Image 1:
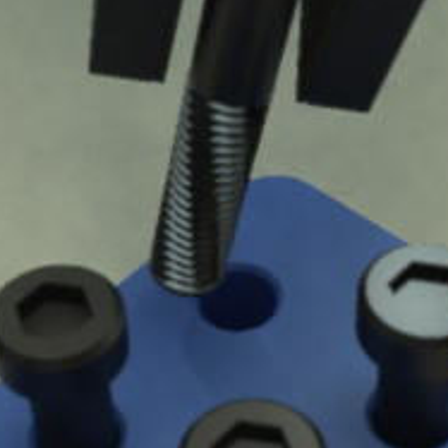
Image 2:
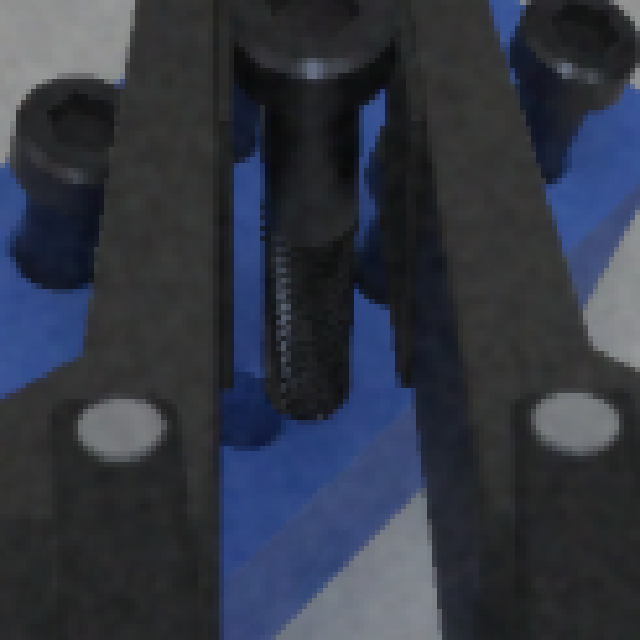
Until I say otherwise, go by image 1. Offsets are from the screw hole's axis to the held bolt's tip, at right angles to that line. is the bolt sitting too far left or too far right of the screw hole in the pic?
too far left

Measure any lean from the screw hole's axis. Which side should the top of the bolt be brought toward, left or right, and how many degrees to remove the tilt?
Left, 12°

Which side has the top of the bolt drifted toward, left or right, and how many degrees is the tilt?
Right, 12°
